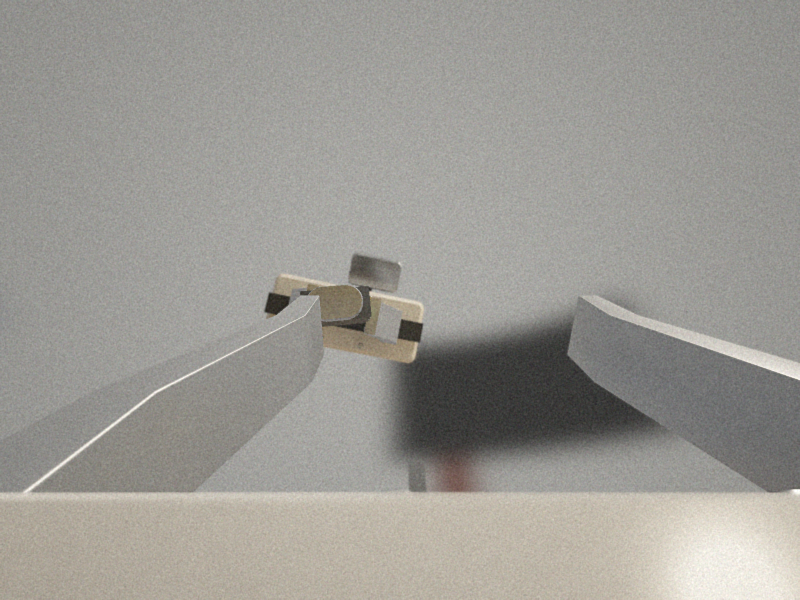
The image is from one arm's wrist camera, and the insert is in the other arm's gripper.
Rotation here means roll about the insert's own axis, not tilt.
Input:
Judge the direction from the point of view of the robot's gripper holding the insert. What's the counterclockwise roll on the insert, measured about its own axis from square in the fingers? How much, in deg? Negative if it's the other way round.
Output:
-17
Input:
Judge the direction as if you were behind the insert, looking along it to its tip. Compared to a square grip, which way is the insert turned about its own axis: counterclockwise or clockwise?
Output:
Clockwise
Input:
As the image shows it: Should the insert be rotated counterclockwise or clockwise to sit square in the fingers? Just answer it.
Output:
Clockwise
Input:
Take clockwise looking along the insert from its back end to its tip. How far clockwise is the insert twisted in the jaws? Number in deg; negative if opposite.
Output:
+17
